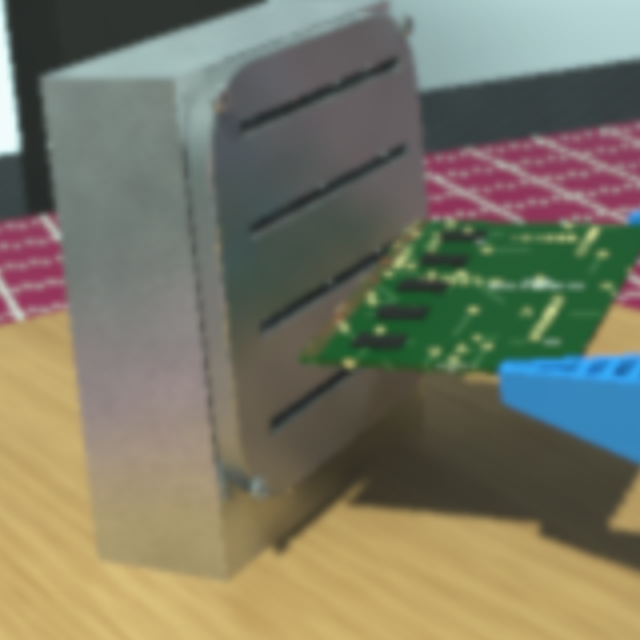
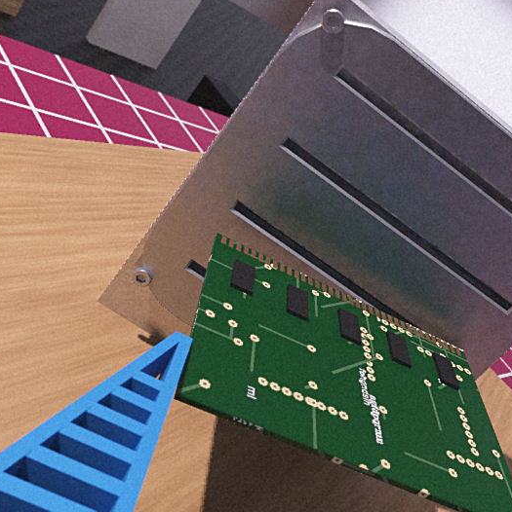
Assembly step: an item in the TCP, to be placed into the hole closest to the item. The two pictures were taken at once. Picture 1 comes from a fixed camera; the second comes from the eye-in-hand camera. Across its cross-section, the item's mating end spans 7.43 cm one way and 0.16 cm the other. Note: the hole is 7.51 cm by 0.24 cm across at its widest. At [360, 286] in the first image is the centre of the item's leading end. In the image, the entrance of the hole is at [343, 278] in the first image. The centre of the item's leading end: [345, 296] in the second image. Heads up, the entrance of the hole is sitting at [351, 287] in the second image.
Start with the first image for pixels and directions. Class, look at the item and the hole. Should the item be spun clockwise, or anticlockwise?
clockwise
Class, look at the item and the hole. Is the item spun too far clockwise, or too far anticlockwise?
anticlockwise
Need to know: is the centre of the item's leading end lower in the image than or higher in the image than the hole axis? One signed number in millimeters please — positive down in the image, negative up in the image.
1.4
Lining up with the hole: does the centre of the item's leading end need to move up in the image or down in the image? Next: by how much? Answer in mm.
up, 1.4 mm
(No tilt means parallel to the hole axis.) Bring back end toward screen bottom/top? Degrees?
Toward screen bottom, 2°
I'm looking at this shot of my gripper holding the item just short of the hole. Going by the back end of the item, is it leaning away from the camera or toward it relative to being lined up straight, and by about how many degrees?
Away from the camera, 5°
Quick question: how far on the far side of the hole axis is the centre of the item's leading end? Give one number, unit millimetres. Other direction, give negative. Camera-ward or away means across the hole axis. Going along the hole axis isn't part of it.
-0.6
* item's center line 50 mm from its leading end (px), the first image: [581, 294]
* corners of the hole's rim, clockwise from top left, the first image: [263, 323], [412, 230], [413, 240], [264, 334]
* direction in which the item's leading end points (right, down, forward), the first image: [-0.89, 0.02, 0.45]
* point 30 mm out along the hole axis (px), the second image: [353, 352]
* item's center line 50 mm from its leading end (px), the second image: [364, 441]
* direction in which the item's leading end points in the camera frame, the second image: [-0.05, -0.43, 0.90]
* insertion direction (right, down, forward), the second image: [0.02, -0.39, 0.92]
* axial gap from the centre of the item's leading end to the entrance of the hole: 4.6 mm
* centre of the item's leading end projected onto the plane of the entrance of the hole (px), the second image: [345, 288]
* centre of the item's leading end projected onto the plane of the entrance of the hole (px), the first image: [342, 285]
